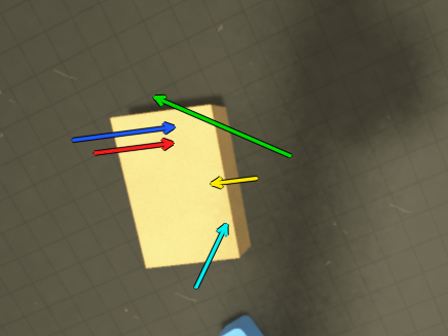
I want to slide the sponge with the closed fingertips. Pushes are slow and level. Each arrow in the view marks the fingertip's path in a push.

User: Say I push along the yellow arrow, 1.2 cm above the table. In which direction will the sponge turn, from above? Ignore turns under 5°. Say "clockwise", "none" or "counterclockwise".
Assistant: none

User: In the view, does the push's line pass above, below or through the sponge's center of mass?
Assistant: Through it

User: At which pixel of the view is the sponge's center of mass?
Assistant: [186, 187]

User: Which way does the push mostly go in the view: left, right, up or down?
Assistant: left

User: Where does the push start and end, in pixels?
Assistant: From [256, 178] to [212, 183]
